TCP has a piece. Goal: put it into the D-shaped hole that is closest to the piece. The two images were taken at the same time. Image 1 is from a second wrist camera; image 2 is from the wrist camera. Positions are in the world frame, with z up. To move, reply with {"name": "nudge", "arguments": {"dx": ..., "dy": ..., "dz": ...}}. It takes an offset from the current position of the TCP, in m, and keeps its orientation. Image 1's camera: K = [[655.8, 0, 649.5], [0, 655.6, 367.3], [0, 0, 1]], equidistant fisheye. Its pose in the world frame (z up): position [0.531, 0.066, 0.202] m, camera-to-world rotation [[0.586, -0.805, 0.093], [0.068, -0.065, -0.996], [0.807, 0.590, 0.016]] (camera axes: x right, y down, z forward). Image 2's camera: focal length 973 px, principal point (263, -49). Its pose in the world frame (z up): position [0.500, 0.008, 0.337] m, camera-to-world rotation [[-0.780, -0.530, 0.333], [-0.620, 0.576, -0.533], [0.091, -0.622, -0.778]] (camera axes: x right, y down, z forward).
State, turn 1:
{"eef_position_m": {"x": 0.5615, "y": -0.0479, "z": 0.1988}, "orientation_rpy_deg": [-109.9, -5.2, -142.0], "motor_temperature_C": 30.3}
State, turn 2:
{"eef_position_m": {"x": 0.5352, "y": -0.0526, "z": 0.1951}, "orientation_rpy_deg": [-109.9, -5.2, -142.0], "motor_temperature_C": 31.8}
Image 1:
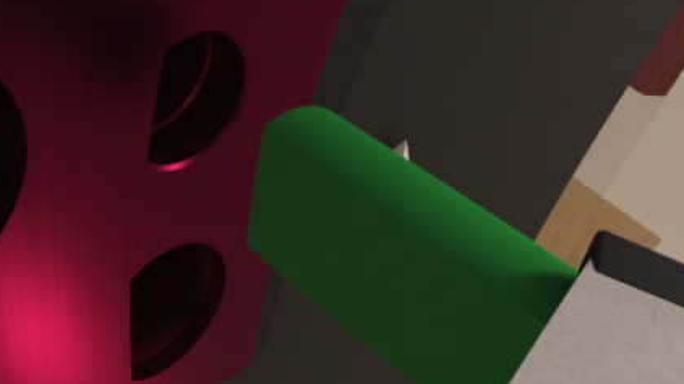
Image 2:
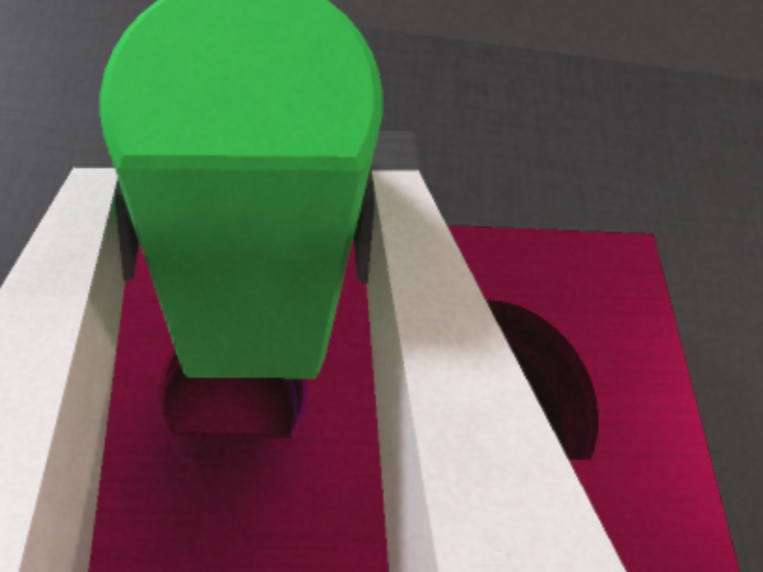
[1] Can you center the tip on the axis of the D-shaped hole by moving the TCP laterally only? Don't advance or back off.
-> {"name": "nudge", "arguments": {"dx": -0.0005, "dy": 0.0029, "dz": 0.0000}}
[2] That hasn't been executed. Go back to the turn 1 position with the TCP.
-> {"name": "nudge", "arguments": {"dx": 0.0263, "dy": 0.0047, "dz": 0.0037}}
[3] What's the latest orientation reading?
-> [-109.9, -5.2, -142.0]
